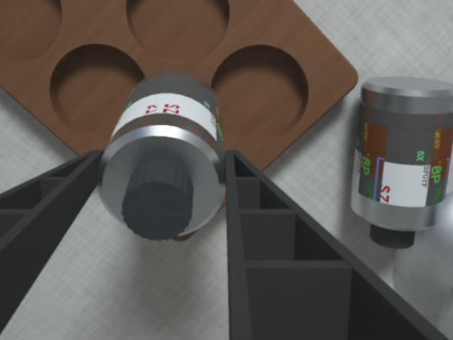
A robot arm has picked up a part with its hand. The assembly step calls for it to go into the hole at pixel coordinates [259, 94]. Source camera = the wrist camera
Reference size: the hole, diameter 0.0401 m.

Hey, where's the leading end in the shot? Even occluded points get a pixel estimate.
(174, 114)

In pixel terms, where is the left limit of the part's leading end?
(131, 114)

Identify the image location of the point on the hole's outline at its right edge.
(308, 94)

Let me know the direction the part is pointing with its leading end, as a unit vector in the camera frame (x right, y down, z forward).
[-0.02, -0.41, 0.91]

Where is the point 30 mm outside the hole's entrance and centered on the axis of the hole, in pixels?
(266, 111)

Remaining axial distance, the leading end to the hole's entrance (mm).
Can't tell exactly from nearly end-on: probably 0 to 12 mm. A look from the side would help.

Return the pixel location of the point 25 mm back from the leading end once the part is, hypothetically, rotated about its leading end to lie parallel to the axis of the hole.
(167, 131)

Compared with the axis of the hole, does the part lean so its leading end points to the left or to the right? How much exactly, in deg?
left, 1°

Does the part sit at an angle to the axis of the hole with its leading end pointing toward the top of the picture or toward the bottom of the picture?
up

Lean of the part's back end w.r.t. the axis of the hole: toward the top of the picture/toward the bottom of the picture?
down

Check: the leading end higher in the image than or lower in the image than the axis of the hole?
lower

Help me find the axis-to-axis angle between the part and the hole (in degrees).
8°
